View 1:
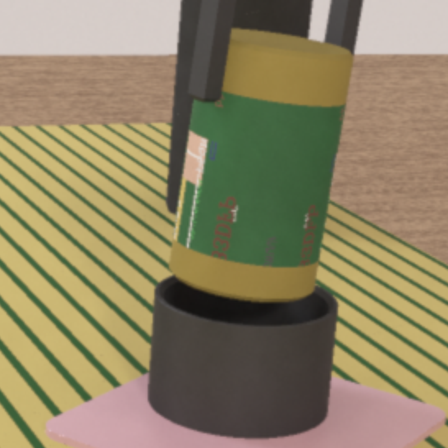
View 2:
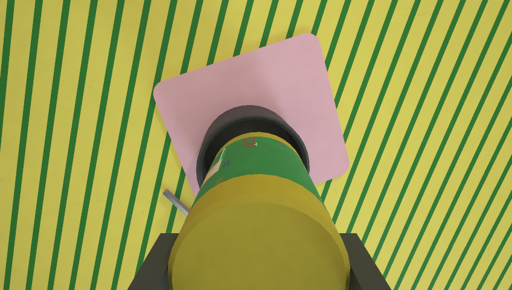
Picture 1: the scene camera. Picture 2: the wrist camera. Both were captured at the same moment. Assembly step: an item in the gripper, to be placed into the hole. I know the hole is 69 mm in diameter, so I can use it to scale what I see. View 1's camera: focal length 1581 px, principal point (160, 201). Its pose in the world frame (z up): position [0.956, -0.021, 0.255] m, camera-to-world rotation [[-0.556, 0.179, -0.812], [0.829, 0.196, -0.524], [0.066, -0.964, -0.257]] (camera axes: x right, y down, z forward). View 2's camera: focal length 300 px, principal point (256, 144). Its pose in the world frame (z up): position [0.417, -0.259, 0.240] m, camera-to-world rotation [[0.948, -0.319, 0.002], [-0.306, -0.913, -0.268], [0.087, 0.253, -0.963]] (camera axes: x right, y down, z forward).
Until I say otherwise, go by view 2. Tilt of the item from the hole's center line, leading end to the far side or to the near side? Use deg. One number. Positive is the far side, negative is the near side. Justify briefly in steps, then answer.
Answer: If it were straight, the item would be seen about 21° from end-on
It's seen about 20° from end-on
Its rear end leans 21 - 20 = 1° to the near side, so its leading end points to the far side
=> +1

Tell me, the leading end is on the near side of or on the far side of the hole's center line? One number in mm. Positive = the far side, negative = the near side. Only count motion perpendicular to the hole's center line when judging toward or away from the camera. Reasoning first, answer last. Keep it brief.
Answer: View 2: leading end at (257, 177), hole at (253, 171)
View 1: leading end at (240, 280), hole at (246, 295)
Let g be the gap along the axis, d the offset away from view 2's camera, and s the offset to the right in view 2
s ≈ 1.4 mm
In view 2 it looks 4.5 mm out along the axis: 0.35 g + 0.94 d - 0.01 s = 4.5
In view 1 it looks 6.0 mm out along the axis: 0.95 g + 0.17 d - 0.26 s = 6.0
Solving: g = 6.3 mm, d = 2.5 mm
=> +2.5
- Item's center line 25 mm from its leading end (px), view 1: (250, 222)
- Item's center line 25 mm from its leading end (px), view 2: (257, 192)
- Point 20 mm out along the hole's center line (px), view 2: (256, 182)
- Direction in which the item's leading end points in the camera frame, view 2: [0.00, -0.24, 0.97]
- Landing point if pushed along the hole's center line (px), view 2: (256, 173)
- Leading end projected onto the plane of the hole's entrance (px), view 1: (239, 295)

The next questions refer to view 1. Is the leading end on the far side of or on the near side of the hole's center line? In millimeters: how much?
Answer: 0.3 mm to the far side
